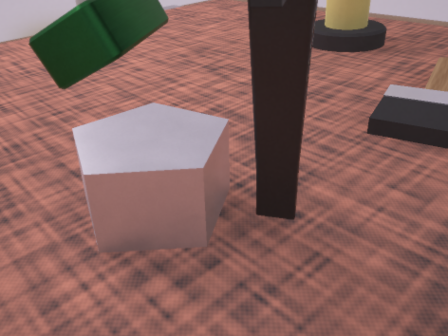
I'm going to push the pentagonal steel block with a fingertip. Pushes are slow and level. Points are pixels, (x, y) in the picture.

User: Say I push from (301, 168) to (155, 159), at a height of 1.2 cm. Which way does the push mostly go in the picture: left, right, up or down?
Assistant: left

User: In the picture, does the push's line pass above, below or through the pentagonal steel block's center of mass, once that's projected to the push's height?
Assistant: Above it

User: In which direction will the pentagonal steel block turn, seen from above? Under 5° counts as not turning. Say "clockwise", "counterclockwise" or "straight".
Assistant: counterclockwise
